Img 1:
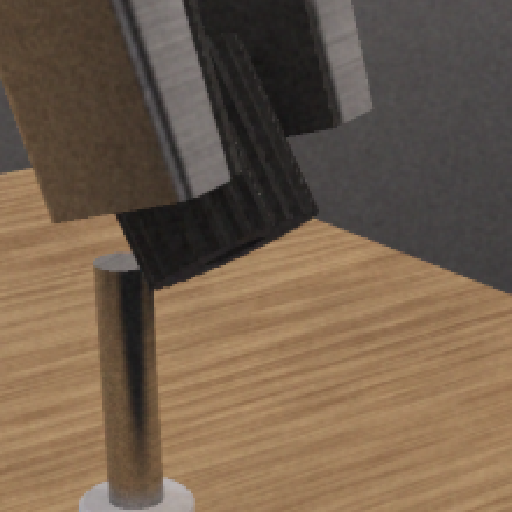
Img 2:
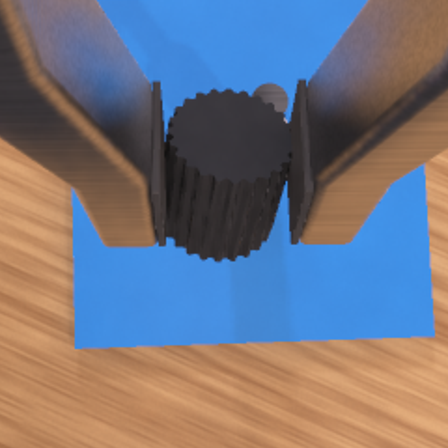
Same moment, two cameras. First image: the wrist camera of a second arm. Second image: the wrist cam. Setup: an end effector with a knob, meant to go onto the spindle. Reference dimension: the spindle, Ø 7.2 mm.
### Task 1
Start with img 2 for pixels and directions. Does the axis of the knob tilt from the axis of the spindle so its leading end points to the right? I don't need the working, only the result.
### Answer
No
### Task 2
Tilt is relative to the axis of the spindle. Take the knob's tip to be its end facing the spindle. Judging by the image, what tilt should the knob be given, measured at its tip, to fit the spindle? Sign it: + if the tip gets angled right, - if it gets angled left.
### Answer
6°
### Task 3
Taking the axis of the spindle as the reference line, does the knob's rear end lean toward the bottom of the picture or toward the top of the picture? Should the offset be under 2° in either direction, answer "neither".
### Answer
Up
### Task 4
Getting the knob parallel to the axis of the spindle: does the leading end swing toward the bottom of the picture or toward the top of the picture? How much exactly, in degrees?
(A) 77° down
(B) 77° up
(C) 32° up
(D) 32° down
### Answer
C
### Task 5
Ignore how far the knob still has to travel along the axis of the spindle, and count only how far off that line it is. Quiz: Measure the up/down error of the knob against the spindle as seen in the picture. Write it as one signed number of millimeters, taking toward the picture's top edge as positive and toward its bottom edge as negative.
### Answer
-22.7 mm
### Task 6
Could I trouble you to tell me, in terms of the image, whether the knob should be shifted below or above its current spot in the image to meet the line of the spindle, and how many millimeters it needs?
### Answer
Above, 22.7 mm
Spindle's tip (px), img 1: (122, 261)
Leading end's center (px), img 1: (234, 251)
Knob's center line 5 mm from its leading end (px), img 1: (215, 210)
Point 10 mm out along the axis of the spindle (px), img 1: (117, 181)
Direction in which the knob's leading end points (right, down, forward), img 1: [0.42, 0.91, 0.07]
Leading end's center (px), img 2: (215, 214)
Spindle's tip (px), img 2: (269, 101)
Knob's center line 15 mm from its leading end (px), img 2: (226, 159)
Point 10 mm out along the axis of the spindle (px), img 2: (274, 88)
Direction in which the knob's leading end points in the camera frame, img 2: [-0.11, 0.61, 0.79]
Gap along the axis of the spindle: 7.7 mm
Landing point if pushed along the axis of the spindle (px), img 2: (214, 219)
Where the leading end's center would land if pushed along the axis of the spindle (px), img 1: (236, 317)
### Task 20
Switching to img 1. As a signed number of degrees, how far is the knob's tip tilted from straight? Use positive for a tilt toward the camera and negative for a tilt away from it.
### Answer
+24°
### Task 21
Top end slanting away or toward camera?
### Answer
away
